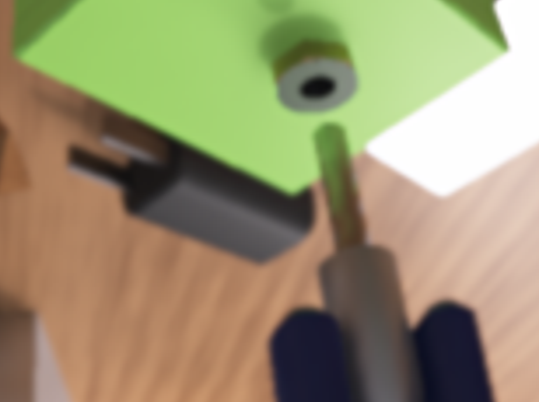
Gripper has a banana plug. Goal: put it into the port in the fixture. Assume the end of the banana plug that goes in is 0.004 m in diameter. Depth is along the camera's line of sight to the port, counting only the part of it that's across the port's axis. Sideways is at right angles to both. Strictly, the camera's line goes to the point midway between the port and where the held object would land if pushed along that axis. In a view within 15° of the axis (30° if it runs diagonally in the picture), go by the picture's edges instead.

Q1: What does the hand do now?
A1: Move the banana plug 1.2 mm towards the camera. Then push it straight in.
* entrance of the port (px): (317, 87)
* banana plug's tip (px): (328, 129)
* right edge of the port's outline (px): (336, 84)
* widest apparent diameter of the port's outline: 38 px
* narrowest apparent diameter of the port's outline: 24 px
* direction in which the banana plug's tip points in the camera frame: [0.00, -0.80, 0.60]
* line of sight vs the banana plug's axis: 55°
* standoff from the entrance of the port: 5.4 mm
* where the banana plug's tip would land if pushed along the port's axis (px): (321, 93)
